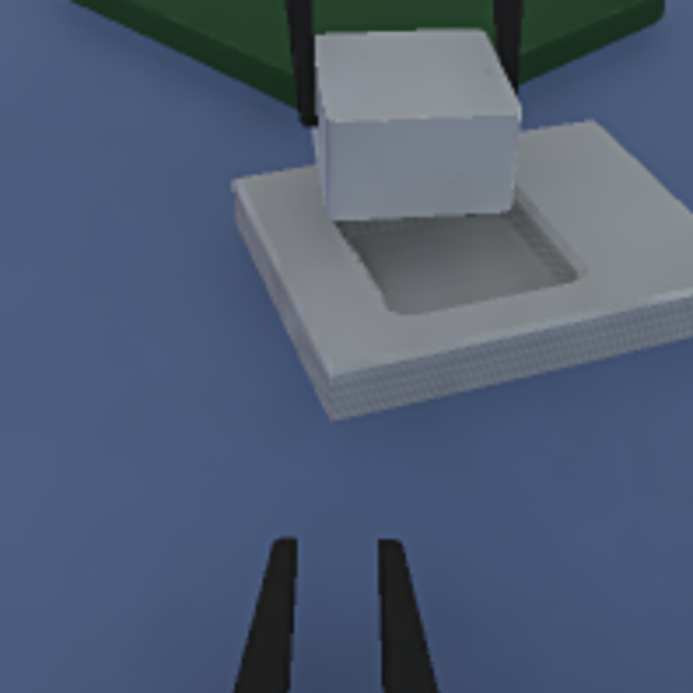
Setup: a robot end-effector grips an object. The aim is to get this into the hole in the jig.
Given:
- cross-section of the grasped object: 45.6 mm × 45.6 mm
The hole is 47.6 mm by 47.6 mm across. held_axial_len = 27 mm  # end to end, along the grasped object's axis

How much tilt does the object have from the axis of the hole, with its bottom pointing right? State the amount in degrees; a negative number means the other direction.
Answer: -0.8
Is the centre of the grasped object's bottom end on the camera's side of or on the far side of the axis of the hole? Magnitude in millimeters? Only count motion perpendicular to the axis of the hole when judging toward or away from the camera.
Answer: 20 mm to the far side
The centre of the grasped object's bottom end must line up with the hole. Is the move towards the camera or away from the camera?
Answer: towards
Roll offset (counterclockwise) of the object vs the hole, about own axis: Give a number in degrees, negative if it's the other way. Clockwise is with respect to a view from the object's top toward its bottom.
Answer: -12.2
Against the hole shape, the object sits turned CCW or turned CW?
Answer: CW
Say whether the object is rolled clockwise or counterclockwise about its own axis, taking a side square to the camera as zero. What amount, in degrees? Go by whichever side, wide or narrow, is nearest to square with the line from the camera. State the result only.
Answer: 10.0 degrees counterclockwise
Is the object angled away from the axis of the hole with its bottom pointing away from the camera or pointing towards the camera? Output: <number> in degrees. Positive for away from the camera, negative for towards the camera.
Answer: 2.2
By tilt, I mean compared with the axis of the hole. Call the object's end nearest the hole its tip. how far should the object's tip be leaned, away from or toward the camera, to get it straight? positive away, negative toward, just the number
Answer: -2.2°
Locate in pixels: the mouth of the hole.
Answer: (455, 238)
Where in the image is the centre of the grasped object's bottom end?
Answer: (407, 166)
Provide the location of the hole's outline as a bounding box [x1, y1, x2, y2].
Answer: [332, 176, 585, 313]
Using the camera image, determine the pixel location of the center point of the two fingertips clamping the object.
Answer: (409, 121)
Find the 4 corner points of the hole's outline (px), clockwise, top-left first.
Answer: (332, 206), (502, 176), (585, 274), (398, 313)
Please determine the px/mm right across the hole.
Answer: 4.1
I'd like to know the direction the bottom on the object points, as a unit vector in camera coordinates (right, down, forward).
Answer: [0.01, 0.78, 0.63]
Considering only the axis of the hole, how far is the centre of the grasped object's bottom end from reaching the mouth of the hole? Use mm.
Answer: 9 mm
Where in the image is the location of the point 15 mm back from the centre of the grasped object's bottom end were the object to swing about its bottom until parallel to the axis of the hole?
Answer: (408, 114)
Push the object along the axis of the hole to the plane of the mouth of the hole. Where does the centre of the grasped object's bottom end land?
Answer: (406, 195)
